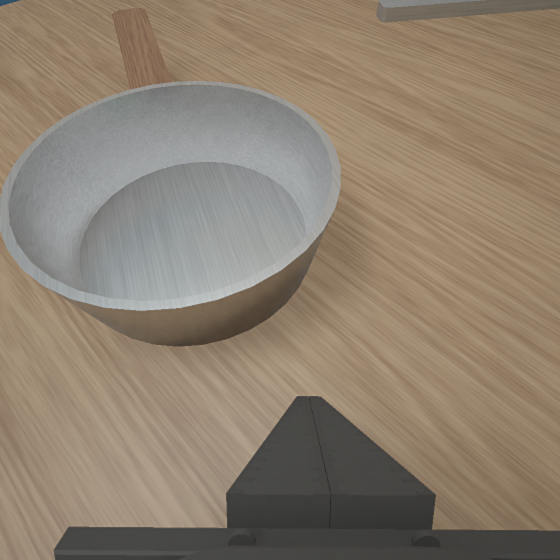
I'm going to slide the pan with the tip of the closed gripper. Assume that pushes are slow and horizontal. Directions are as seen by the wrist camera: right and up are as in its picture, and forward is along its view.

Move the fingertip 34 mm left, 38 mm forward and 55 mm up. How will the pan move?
It slides along with almost no turn.

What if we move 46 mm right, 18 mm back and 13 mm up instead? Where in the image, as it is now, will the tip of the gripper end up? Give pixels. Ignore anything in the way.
(463, 394)

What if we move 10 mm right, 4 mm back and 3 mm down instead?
(337, 427)
